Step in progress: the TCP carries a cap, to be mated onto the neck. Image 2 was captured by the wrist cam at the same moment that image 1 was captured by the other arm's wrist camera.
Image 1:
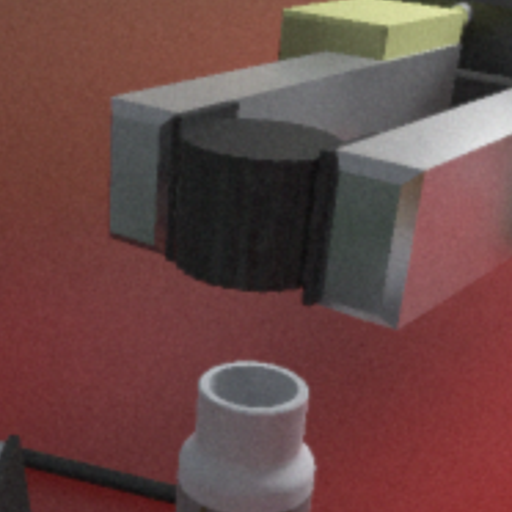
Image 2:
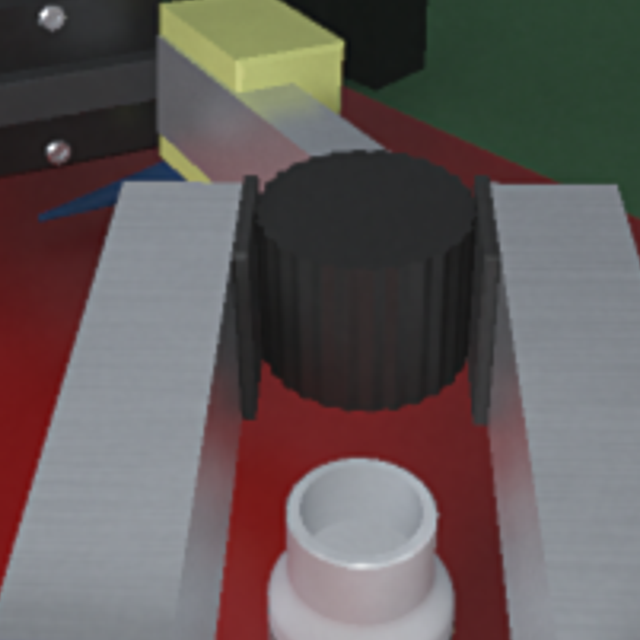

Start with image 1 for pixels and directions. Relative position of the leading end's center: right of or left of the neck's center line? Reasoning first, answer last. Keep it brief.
Leading end at (250, 263), neck at (253, 385)
Gap along the axis ≈ 21.1 mm
Pushed straight on, it lands at (239, 393)
Its miss has a component of 13.3 px left
Scale that way ≈ 6.46 px/mm
Offset = 13.3 / 6.46 = 2.1 mm
Answer: left
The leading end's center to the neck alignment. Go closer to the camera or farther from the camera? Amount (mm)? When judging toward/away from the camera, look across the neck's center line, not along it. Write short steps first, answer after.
Image 1: leading end at (250, 263), neck at (253, 385)
Image 2: leading end at (364, 342), neck at (361, 509)
Let g be the gap along the axis, d the offset away from image 1's camera, and s the offset to the right in image 1
s ≈ -2.1 mm
In image 1 it looks 17.4 mm out along the axis: 0.89 g + 0.46 d = 17.4
In image 2 it looks 17.5 mm out along the axis: 0.71 g - 0.6 d - 0.37 s = 17.5
Solving: g = 21.1 mm, d = -2.9 mm
Answer: 2.9 mm farther
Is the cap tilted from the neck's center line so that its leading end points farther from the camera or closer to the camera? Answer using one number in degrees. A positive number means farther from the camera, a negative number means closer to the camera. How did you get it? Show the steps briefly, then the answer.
If it were straight, the cap would be seen about 69° from end-on
It's seen about 70° from end-on
Its upper end leans 70 - 69 = 1° farther from the camera, so its leading end points closer to the camera
Answer: -1
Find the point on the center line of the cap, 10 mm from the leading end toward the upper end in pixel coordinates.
(256, 194)
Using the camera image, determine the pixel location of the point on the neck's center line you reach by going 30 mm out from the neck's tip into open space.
(270, 197)
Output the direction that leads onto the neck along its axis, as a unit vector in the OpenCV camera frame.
[-0.04, 0.85, 0.53]
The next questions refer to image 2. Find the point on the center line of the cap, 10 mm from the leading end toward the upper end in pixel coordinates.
(364, 267)
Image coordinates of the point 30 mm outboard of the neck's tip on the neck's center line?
(362, 296)
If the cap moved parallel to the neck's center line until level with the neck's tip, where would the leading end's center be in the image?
(362, 486)
